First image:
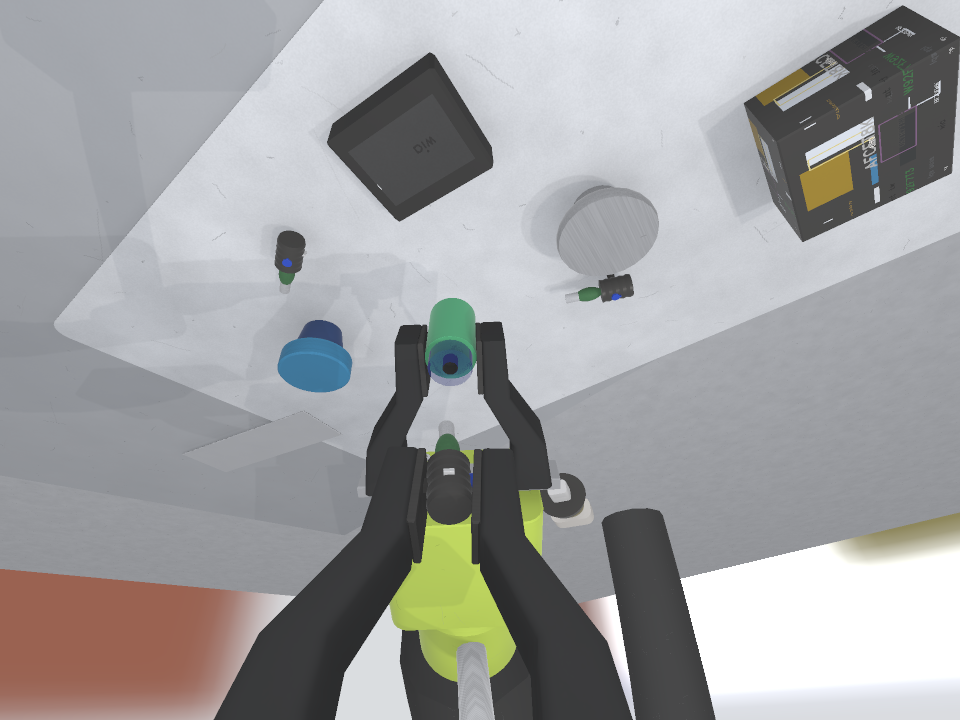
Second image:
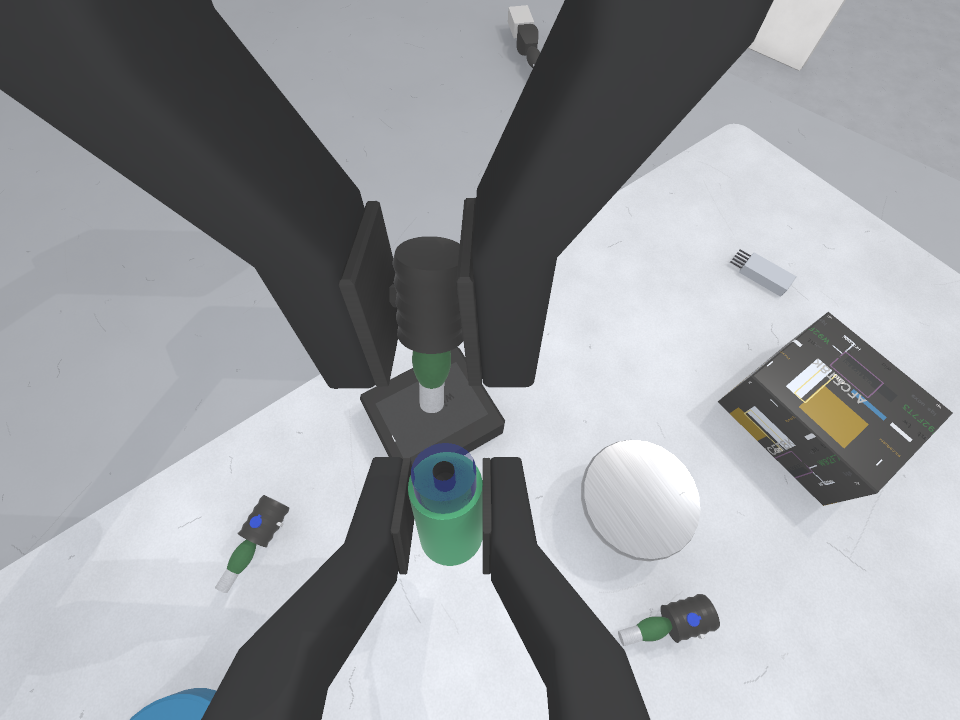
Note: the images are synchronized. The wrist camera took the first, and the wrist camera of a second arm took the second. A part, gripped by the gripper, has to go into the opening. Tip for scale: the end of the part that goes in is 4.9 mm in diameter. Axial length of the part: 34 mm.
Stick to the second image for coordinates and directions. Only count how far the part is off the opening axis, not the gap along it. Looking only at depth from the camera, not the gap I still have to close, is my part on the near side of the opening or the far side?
It's on the near side.

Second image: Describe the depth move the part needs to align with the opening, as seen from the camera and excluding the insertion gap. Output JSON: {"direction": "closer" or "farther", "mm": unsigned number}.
{"direction": "farther", "mm": 1.6}

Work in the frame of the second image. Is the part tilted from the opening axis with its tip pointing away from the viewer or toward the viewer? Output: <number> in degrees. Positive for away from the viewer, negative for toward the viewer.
-5.1

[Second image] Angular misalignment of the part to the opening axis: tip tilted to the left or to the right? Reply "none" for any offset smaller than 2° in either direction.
Left
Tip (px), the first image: [446, 426]
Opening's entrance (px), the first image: [450, 368]
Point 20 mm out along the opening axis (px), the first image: [448, 404]
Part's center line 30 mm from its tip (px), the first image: [449, 496]
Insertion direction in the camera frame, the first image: [-0.03, -0.56, 0.83]
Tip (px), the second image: [431, 404]
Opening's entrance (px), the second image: [443, 470]
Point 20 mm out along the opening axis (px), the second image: [437, 423]
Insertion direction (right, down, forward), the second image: [0.01, 0.70, 0.72]
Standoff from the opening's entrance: 28.6 mm
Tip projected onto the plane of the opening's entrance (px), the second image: [441, 476]
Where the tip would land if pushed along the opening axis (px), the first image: [449, 372]
